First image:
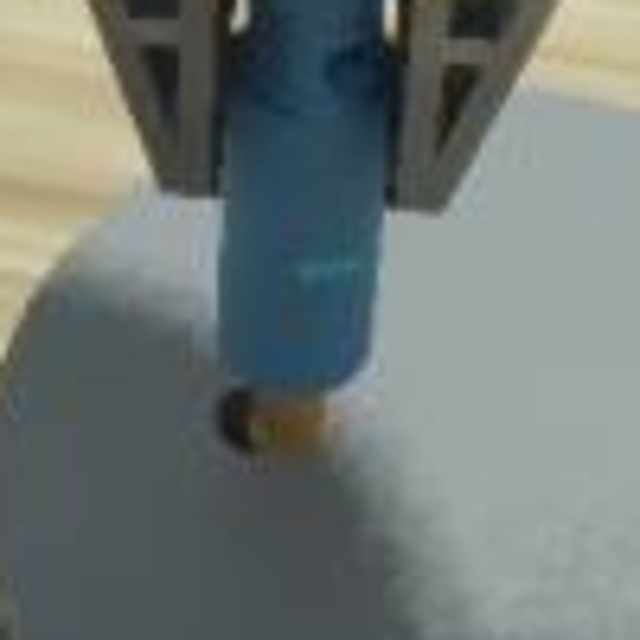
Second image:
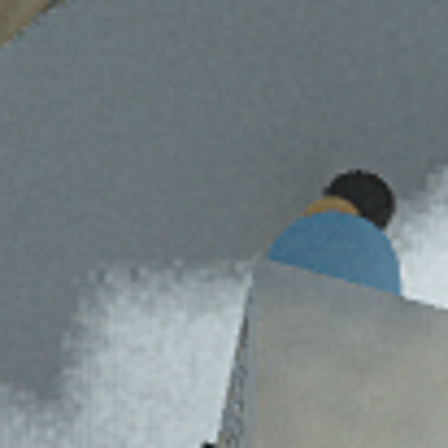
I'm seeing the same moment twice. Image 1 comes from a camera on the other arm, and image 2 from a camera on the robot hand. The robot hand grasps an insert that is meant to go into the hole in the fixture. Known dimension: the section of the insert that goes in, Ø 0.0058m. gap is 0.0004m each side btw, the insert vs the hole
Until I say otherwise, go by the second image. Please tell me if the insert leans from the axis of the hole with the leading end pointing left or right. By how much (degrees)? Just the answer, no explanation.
5° left
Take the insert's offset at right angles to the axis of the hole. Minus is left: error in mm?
-2.1 mm
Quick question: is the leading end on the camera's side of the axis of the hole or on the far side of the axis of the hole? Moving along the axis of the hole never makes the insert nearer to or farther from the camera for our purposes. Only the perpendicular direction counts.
far side
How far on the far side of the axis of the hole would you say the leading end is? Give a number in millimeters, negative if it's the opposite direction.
2.3
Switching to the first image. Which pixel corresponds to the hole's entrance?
(257, 417)
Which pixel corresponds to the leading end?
(287, 435)
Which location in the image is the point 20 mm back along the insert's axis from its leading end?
(298, 264)
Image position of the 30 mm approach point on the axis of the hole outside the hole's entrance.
(259, 179)
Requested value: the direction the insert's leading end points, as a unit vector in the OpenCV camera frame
[0.01, 0.66, 0.75]
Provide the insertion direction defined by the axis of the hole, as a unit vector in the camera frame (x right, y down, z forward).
[0.05, 0.59, 0.80]
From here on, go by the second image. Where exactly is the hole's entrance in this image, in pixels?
(358, 205)
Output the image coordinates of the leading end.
(331, 225)
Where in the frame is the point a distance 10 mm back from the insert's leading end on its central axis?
(331, 268)
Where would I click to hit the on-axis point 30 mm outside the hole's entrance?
(335, 330)
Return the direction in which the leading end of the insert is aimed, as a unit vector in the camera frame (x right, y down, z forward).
[0.00, -0.49, 0.87]
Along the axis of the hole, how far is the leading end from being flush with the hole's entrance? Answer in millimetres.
0.4 mm
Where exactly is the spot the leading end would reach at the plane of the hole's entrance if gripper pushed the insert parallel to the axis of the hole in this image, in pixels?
(331, 224)
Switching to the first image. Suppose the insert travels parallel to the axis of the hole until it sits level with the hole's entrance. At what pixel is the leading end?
(287, 438)
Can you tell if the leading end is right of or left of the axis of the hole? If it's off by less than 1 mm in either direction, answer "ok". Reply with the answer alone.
right
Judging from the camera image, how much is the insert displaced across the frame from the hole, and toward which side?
2.4 mm toward the right
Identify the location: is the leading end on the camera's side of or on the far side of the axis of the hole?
camera's side
